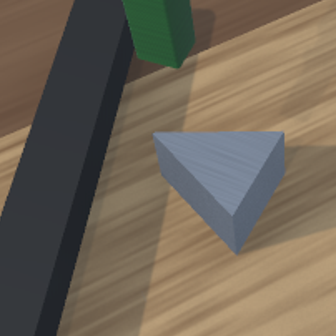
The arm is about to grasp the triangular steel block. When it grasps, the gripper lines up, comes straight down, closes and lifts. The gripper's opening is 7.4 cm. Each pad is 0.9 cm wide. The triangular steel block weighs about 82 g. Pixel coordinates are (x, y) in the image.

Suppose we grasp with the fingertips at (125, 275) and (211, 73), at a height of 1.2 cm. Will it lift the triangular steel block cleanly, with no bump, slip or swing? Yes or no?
Yes
